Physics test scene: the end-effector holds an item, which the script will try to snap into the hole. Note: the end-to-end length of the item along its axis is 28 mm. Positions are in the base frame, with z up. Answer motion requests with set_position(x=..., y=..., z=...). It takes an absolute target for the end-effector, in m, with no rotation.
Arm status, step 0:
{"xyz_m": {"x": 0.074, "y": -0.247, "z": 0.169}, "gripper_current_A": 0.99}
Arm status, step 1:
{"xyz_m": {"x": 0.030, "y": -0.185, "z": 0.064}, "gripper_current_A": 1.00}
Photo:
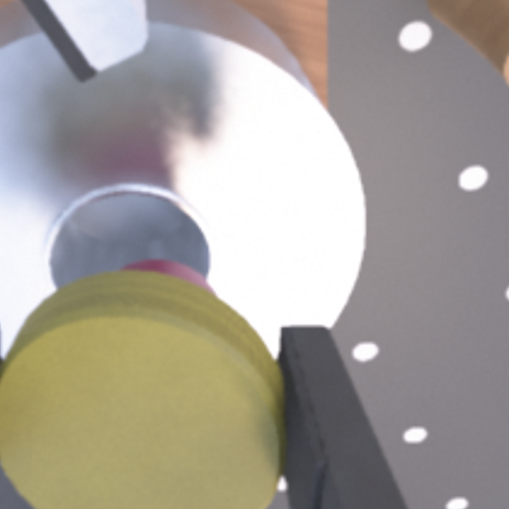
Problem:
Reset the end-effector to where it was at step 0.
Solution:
set_position(x=0.074, y=-0.247, z=0.169)
